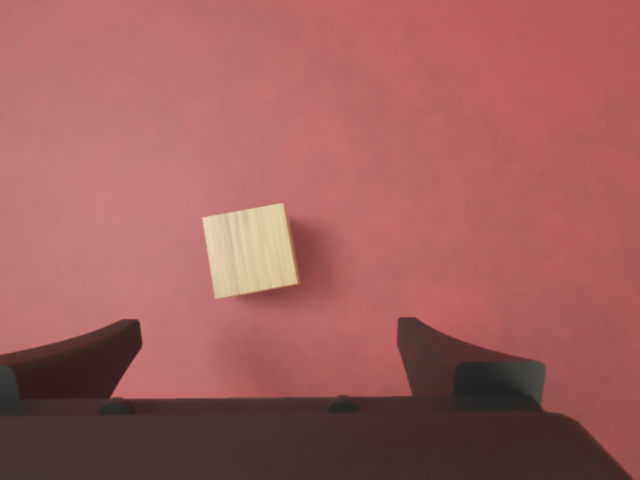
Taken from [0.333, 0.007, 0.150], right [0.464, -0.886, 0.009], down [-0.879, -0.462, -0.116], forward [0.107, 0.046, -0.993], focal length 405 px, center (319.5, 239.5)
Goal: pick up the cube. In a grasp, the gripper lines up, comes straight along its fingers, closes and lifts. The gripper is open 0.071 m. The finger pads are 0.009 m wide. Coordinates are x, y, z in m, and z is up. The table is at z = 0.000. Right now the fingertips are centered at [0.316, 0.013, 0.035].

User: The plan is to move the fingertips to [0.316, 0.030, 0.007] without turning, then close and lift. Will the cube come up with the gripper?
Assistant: No.
